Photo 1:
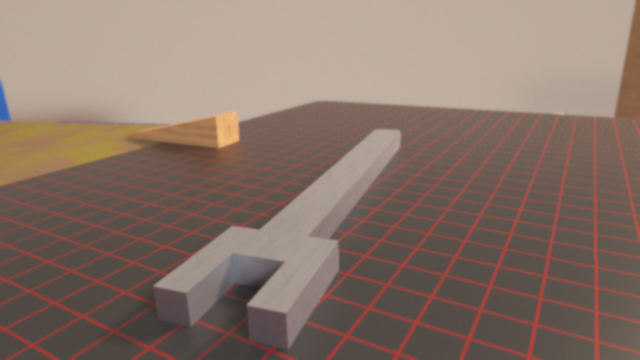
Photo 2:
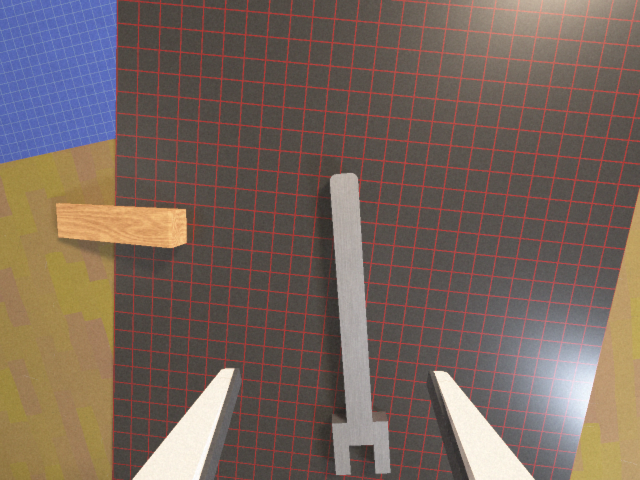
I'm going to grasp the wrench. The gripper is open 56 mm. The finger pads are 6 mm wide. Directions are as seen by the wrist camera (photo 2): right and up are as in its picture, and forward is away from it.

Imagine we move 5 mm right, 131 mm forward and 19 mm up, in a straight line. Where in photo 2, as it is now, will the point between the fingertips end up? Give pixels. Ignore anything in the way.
(332, 271)

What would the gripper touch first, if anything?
Nothing

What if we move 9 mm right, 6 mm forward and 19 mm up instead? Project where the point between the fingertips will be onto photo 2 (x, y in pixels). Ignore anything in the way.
(361, 308)

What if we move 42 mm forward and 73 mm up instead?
(329, 163)

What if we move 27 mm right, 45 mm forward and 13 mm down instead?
(390, 363)

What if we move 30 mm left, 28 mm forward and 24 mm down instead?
(251, 408)
